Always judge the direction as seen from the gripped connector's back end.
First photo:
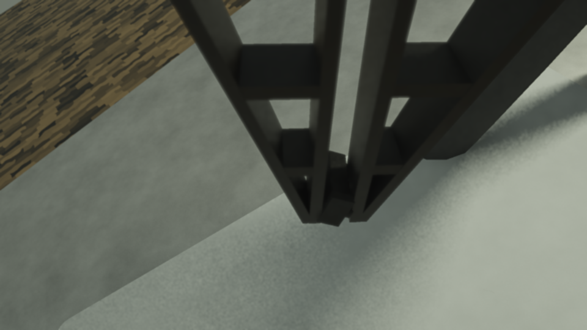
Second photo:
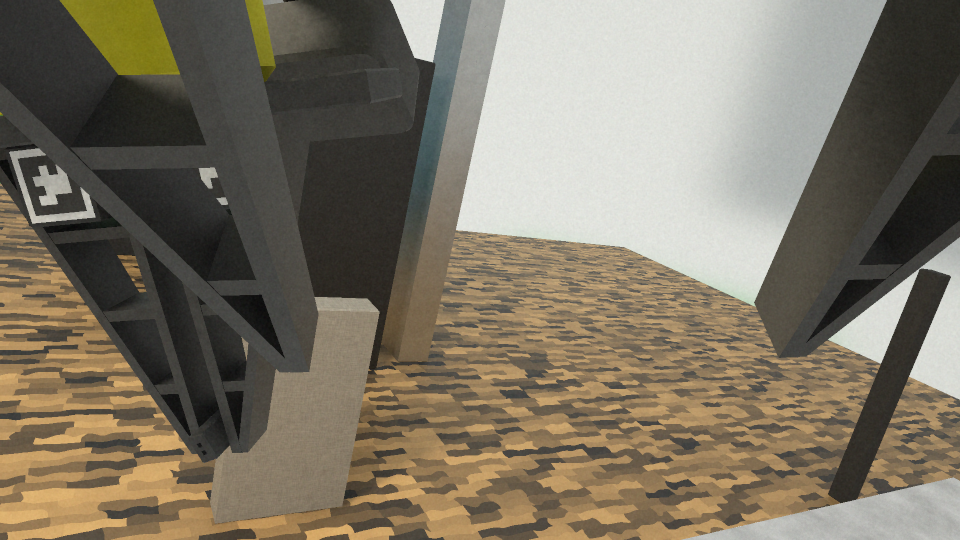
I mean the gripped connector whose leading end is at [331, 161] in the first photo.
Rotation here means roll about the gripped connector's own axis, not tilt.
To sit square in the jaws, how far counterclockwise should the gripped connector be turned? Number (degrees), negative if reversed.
18

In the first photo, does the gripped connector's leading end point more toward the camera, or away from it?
Away
